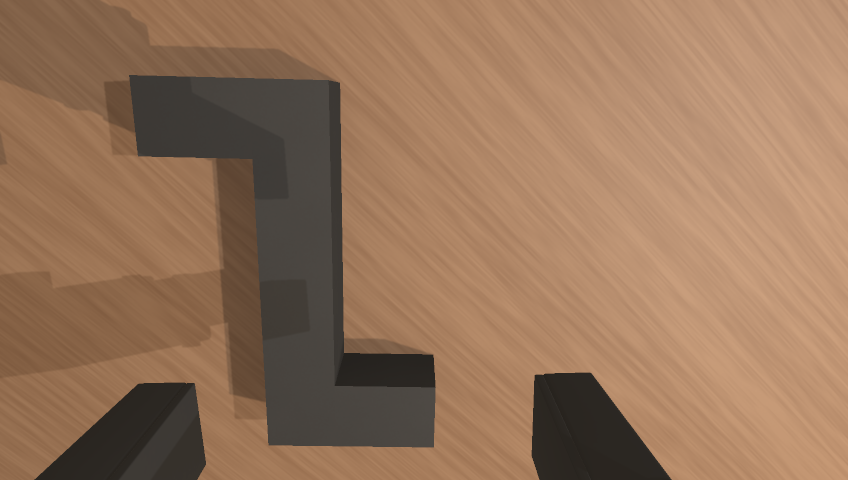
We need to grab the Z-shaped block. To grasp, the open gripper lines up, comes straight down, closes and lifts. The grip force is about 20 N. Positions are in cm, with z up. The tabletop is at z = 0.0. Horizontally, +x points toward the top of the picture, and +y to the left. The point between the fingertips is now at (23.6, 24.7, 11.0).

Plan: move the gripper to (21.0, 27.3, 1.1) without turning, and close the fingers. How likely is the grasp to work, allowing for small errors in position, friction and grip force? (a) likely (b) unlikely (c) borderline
a

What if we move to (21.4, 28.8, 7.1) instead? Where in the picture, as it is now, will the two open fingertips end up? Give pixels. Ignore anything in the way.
(107, 413) and (337, 408)

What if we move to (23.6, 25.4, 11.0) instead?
(161, 424) and (492, 415)

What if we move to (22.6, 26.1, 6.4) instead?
(219, 358) and (442, 352)

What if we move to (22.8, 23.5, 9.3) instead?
(291, 411) and (568, 404)

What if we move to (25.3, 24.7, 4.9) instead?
(279, 244) and (490, 239)
